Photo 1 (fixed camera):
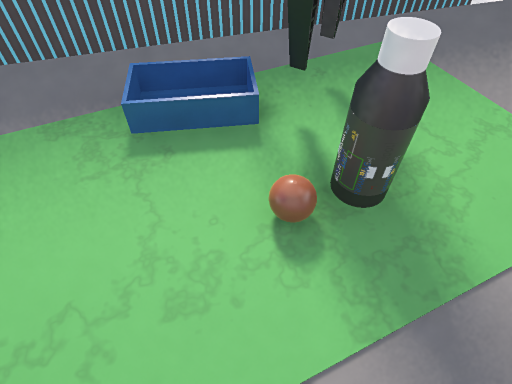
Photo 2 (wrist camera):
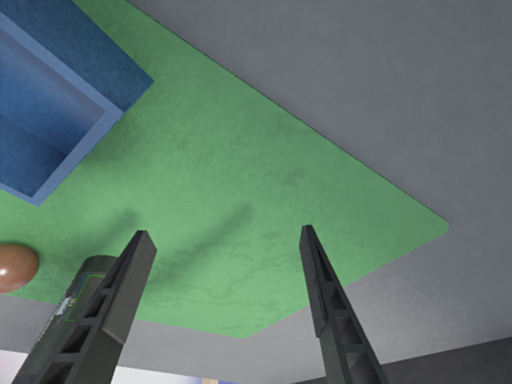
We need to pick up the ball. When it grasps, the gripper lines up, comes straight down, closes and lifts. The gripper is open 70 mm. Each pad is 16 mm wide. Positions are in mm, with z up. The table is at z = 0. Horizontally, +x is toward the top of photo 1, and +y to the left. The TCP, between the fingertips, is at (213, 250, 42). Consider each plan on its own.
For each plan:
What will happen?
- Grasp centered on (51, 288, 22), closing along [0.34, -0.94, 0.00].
A finger hits the bottle on the way in.
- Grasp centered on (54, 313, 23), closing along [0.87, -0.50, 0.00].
The fingers miss it, and close on air.
